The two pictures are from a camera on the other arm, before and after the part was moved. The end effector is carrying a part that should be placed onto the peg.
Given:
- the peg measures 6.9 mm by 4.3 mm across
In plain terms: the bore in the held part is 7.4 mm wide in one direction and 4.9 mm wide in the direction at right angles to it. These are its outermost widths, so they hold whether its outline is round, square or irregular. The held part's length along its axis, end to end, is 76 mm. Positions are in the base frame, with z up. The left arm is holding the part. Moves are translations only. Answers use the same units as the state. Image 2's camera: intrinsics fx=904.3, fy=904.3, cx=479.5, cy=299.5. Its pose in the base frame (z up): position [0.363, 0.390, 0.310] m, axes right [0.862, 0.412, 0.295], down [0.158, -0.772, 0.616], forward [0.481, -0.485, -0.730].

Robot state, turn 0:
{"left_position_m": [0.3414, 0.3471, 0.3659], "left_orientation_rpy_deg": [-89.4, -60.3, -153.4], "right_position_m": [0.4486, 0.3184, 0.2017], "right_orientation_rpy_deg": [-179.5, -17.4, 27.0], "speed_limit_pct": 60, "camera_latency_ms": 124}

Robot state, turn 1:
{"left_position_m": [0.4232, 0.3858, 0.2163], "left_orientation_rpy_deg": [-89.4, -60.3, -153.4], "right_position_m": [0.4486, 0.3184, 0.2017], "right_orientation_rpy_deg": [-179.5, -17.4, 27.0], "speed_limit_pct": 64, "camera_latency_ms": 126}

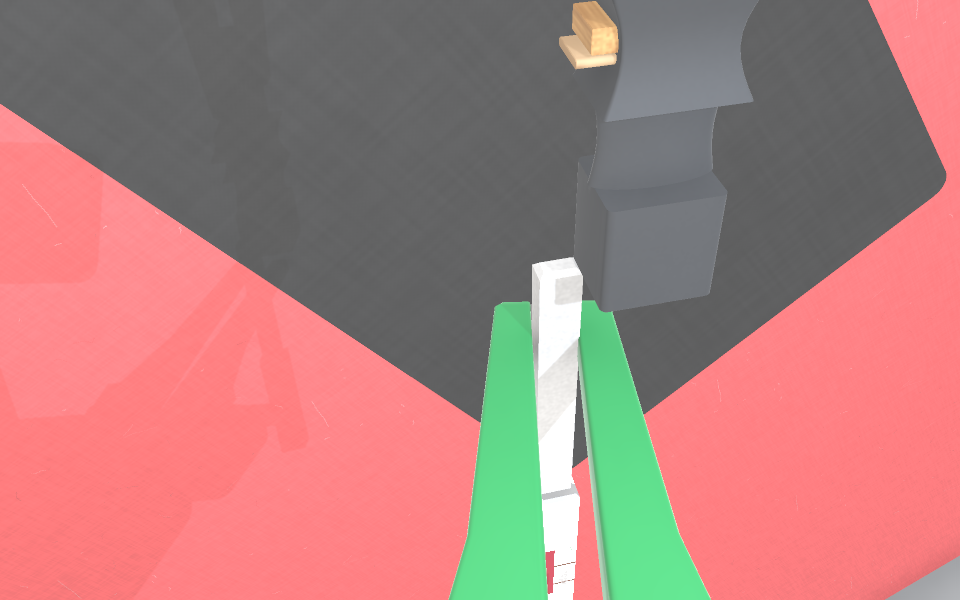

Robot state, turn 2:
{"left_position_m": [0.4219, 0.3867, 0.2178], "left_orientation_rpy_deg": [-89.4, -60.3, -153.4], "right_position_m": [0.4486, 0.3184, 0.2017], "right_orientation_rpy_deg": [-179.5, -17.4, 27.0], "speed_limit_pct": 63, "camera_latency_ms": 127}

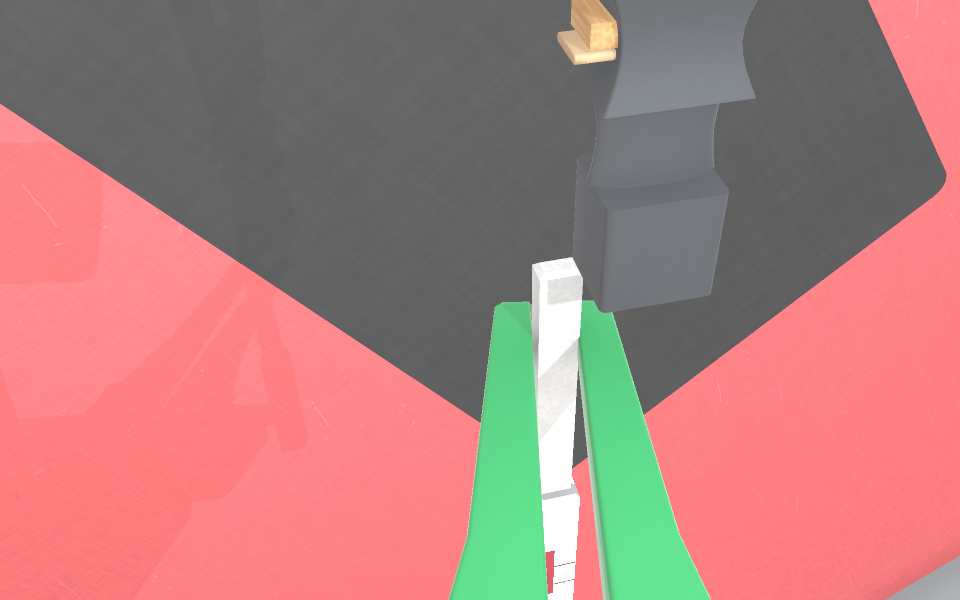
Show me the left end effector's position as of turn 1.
[0.4232, 0.3858, 0.2163]
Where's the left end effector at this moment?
[0.4219, 0.3867, 0.2178]
